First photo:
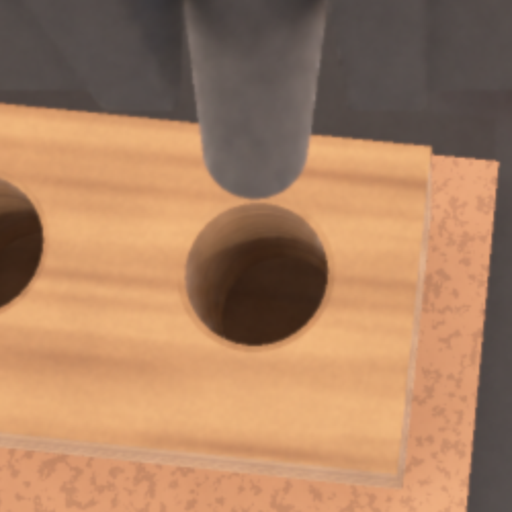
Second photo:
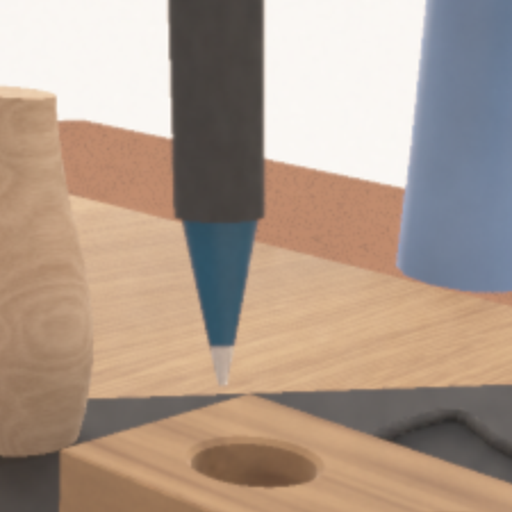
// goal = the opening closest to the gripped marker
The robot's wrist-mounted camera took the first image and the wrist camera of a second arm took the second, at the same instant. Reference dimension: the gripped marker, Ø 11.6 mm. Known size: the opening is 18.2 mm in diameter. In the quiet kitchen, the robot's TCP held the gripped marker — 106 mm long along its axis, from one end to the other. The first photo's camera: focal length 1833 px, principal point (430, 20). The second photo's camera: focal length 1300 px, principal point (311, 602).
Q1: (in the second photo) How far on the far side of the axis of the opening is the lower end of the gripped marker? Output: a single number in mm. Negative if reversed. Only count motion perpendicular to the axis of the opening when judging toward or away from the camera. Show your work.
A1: Bottom at (222, 384), opening at (255, 460)
Gap along the axis ≈ 12.9 mm
Pushed straight in, it lands at (216, 474)
Its miss has a component of 16.7 px toward the camera
Scale that way ≈ 2.6 px/mm
Offset = 16.7 / 2.6 = 6.4 mm
Final answer: -6.4
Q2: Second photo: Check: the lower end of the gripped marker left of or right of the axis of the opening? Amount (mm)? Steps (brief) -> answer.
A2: Bottom at (222, 384), opening at (255, 460)
Gap along the axis ≈ 12.9 mm
Pushed straight in, it lands at (216, 474)
Its miss has a component of 37.6 px left
Scale that way ≈ 7.13 px/mm
Offset = 37.6 / 7.13 = 5.3 mm
Final answer: left, 5.3 mm
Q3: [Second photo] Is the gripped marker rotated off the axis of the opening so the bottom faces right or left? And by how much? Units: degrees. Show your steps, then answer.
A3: Bottom at (222, 384)
30 mm back along its center line: (218, 148)
If it were straight, that would be at (237, 150)
The difference has a component of 19.6 px left
At about 8.11 px/mm, that's 19.6 / 8.11 = 2.4 mm
Its upper end leans asin(2.4 / 30) = 5° that way, so its bottom points right
Final answer: right, 5°
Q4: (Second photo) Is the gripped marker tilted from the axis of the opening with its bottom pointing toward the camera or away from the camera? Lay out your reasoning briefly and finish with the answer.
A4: If it were straight, the gripped marker would be seen about 72° from end-on
It's seen about 75° from end-on
Its upper end leans 75 - 72 = 3° away from the camera, so its bottom points toward the camera
Final answer: toward
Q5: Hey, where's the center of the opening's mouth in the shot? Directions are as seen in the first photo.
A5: (255, 272)
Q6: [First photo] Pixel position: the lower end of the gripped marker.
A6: (255, 188)
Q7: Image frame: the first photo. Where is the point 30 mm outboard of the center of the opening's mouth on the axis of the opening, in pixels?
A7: (231, 231)
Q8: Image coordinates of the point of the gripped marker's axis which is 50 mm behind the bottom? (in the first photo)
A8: (255, 80)
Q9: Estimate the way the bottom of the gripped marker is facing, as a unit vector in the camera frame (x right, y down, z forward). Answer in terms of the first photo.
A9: [-0.09, 0.29, 0.95]
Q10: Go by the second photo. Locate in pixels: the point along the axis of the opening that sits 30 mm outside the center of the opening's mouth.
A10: (272, 248)
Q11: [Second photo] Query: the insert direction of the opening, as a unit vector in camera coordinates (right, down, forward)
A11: [-0.09, 0.89, 0.45]
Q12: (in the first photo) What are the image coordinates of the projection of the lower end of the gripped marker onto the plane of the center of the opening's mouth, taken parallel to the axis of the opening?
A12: (264, 207)
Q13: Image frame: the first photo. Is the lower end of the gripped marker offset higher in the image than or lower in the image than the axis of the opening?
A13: higher
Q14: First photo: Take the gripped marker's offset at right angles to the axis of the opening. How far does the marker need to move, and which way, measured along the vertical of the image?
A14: 8.3 mm toward the bottom
